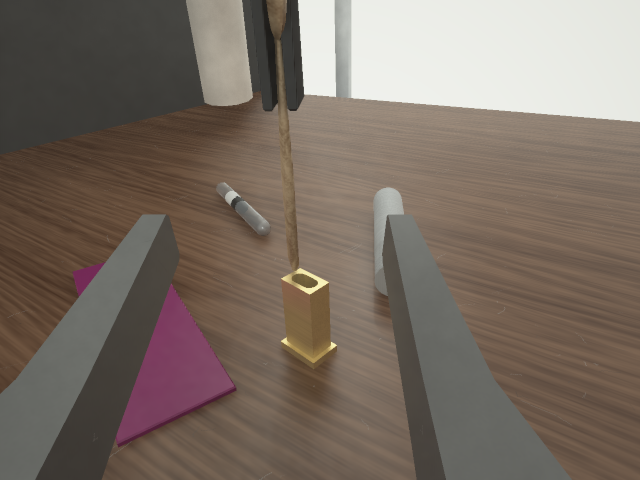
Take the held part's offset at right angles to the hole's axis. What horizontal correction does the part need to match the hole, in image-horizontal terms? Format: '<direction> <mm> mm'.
right 4.4 mm
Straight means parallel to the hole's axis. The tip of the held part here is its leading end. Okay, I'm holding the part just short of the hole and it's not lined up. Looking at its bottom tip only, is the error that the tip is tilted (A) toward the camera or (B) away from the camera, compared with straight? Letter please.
B
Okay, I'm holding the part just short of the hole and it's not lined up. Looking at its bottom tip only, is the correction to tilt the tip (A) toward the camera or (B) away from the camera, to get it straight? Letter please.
A
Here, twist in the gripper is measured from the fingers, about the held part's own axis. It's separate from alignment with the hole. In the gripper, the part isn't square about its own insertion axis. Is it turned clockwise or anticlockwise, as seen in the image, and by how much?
anticlockwise, 20°
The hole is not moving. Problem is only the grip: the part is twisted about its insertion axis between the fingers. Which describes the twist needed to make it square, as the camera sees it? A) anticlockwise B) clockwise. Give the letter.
B
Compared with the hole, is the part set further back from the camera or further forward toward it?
Further back
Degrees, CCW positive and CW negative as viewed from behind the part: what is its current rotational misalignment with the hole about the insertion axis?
-31°
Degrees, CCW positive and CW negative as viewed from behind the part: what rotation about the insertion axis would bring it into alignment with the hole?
31°
